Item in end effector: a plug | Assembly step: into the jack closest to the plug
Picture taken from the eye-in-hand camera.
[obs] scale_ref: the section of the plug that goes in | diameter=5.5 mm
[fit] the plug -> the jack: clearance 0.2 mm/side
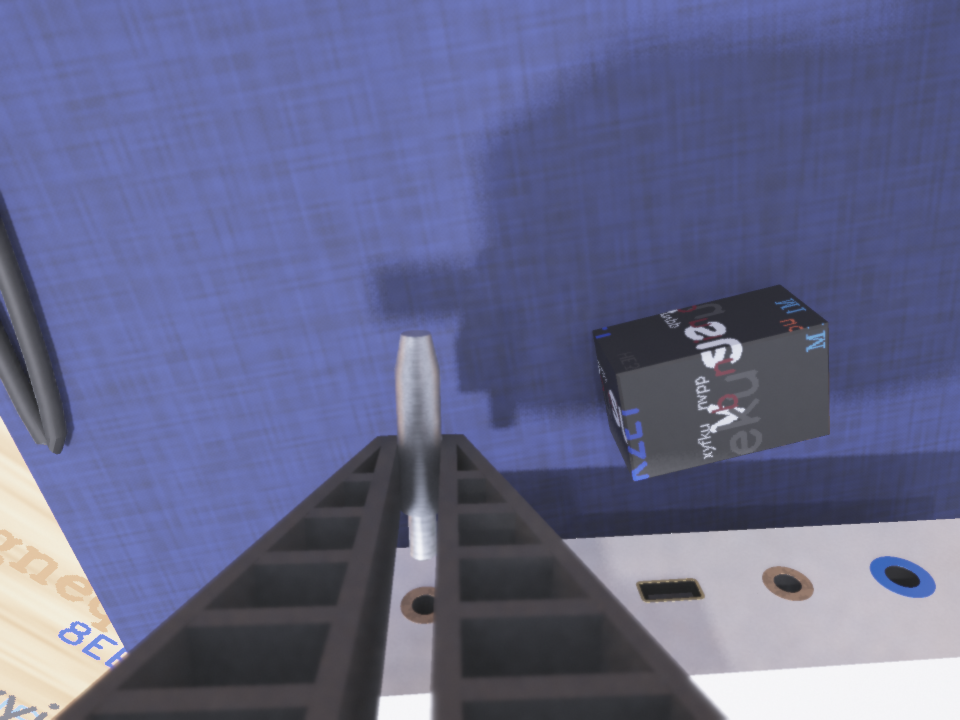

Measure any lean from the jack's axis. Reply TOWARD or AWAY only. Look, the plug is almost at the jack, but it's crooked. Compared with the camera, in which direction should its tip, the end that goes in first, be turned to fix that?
AWAY
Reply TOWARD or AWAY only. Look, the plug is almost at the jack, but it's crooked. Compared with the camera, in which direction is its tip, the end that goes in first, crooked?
TOWARD
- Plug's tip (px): (423, 555)
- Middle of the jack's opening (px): (425, 604)
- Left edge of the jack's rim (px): (411, 605)
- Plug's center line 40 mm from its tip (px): (417, 366)
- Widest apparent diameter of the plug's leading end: 19 px
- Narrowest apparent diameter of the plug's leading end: 10 px
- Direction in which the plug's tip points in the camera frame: [0.01, 0.96, 0.28]
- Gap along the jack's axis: 13.2 mm
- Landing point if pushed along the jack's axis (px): (425, 604)
